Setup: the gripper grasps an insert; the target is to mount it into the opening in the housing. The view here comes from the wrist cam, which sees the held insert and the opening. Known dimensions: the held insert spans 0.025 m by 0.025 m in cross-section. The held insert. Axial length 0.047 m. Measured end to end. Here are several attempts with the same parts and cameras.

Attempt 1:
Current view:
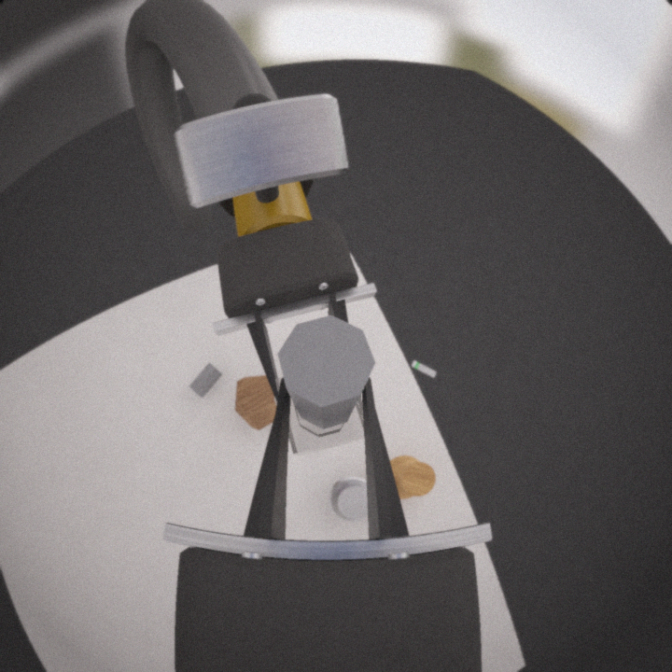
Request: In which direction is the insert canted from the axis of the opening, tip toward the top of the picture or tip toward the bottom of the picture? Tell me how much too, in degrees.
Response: Up, 1°
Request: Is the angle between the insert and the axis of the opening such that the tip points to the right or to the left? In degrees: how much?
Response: Left, 1°
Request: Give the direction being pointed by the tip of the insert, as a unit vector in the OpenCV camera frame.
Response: [-0.03, 0.41, 0.91]

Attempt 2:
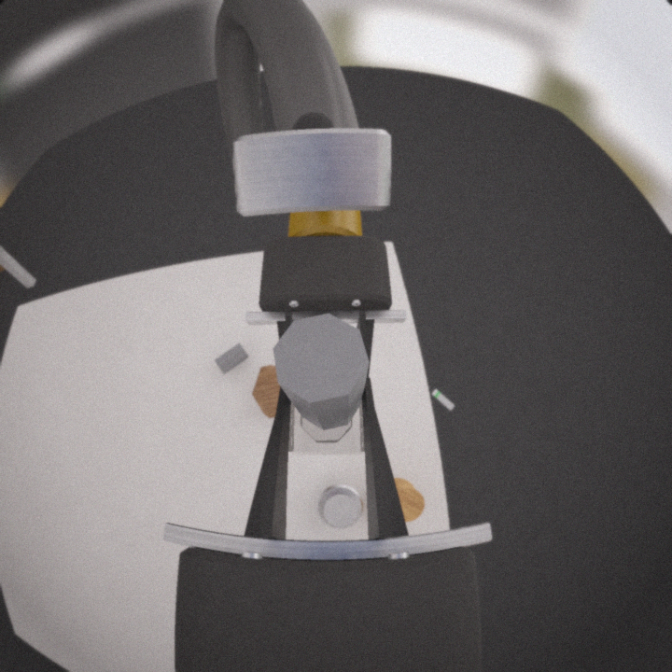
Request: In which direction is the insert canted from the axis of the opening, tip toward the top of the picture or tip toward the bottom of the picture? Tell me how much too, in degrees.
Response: Down, 1°
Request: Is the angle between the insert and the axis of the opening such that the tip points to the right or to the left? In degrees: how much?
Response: Right, 3°
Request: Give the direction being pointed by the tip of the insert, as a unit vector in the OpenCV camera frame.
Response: [0.04, 0.44, 0.90]

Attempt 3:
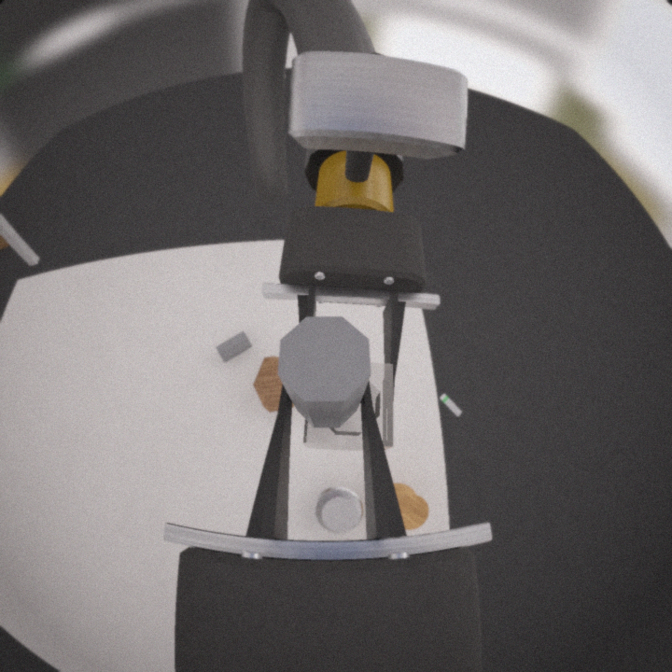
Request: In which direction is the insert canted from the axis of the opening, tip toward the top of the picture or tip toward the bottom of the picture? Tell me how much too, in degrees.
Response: Up, 1°
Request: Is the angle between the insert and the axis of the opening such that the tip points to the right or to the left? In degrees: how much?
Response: Right, 2°
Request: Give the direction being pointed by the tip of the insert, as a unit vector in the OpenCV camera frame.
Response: [-0.01, 0.43, 0.90]

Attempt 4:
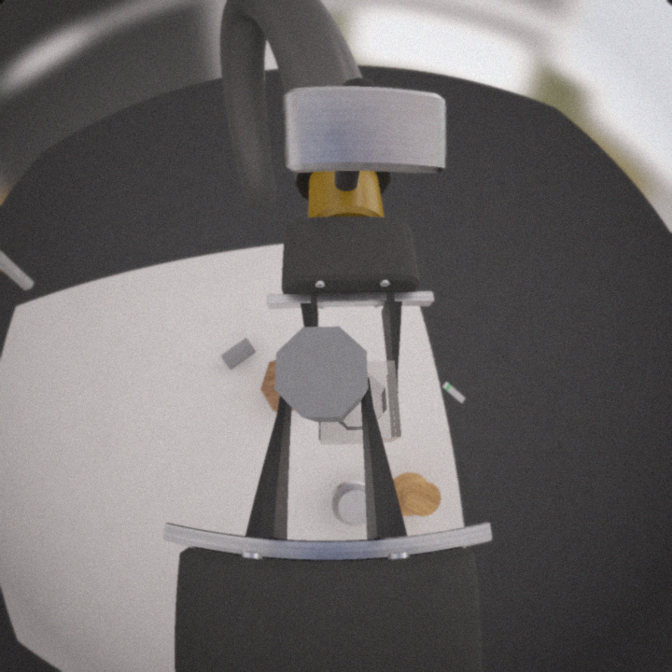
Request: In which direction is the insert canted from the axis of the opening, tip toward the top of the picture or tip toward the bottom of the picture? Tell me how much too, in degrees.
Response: Up, 8°
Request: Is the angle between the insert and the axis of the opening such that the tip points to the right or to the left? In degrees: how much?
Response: Right, 2°
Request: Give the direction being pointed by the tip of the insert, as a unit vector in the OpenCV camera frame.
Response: [0.03, 0.30, 0.95]

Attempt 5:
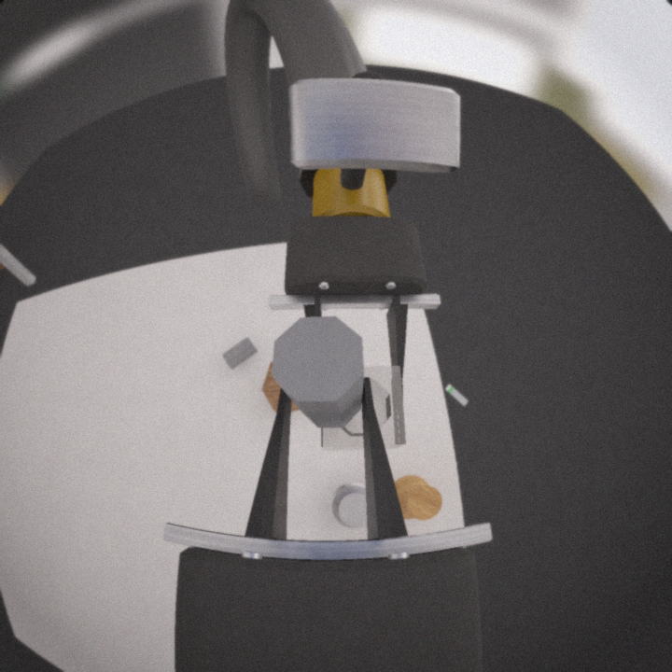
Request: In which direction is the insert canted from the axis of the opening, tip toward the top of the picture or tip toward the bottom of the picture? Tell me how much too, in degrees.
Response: 0°
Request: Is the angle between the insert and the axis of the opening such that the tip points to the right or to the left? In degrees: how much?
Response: Right, 4°
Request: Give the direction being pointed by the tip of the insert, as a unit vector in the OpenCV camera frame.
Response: [0.06, 0.43, 0.90]

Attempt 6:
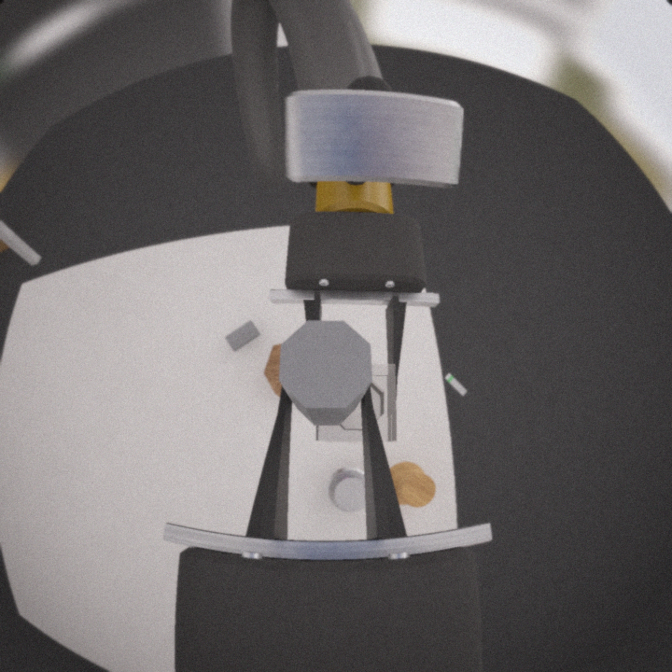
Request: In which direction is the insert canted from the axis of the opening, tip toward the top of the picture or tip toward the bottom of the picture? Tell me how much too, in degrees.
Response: Down, 1°
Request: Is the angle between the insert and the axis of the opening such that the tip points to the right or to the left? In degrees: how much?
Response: Left, 1°
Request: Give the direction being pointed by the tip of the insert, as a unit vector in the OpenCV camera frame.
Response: [-0.02, 0.37, 0.93]
